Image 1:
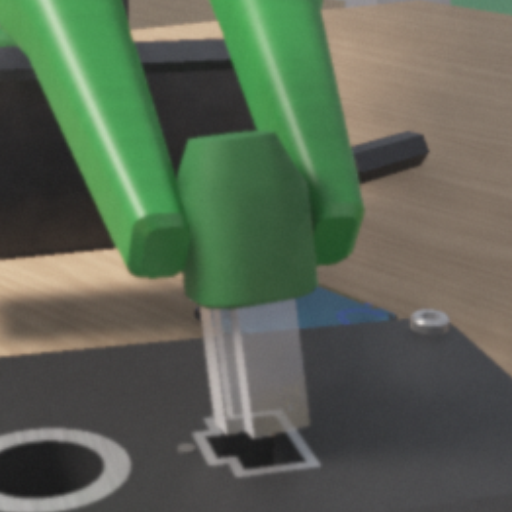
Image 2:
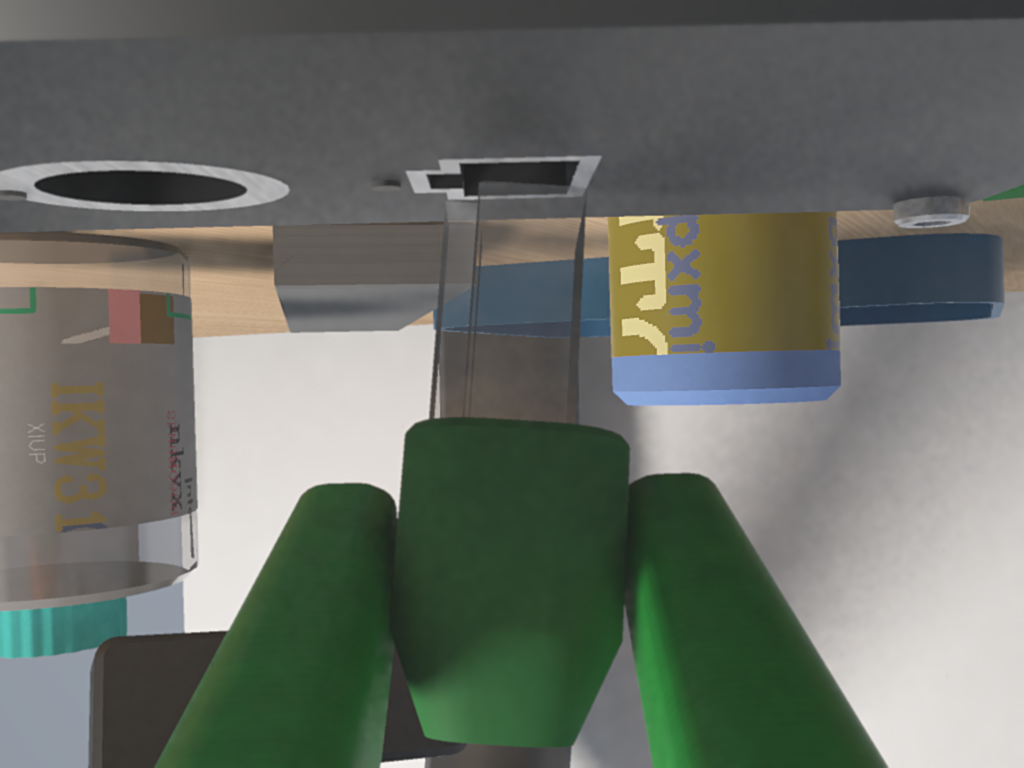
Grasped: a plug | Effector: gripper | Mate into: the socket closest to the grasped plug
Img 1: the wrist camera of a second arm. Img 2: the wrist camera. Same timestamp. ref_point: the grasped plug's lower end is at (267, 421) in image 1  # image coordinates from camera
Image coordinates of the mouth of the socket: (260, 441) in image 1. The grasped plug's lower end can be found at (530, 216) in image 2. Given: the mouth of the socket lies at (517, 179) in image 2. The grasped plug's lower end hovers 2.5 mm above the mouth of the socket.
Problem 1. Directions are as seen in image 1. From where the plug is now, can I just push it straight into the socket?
Not yet. Tilt the plug's back end 9° to the right and 10° toward the viewer, pivoting on its tip. Shift the plug 0.8 mm to the left. Then guide it straight in.
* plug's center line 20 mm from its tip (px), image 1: (245, 250)
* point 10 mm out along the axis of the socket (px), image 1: (262, 362)
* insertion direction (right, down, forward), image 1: [-0.06, 0.94, 0.33]
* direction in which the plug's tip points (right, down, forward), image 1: [0.11, 0.98, 0.16]
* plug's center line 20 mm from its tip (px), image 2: (512, 519)
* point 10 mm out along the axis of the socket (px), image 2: (521, 330)
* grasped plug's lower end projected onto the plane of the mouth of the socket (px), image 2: (529, 178)
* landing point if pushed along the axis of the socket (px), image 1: (266, 440)
